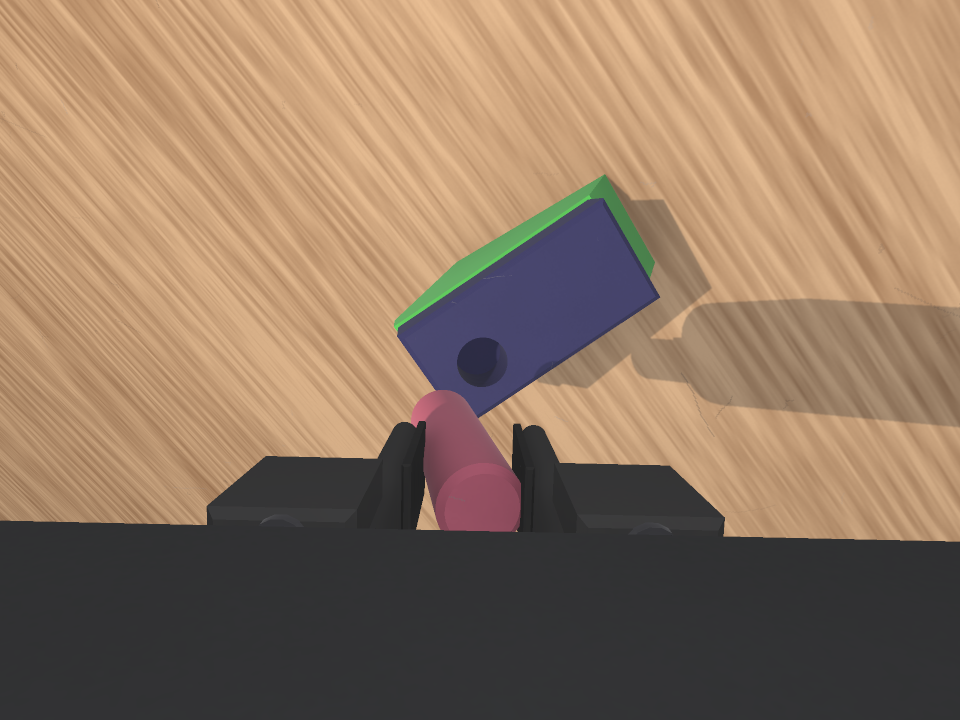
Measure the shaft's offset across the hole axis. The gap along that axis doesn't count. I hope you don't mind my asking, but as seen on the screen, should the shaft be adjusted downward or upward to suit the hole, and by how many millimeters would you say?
Upward, 5 mm

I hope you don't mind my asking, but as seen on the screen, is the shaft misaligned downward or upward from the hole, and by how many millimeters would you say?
Downward, 5 mm

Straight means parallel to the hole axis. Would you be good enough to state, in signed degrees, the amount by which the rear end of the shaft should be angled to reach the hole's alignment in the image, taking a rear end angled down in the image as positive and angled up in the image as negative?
+2.2°

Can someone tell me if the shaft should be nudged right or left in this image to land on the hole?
It should be nudged right.

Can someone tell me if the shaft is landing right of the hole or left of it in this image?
It's landing left of it.

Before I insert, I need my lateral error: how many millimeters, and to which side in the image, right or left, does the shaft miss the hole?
15 mm, left

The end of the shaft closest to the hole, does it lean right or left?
It leans left.

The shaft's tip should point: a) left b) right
b
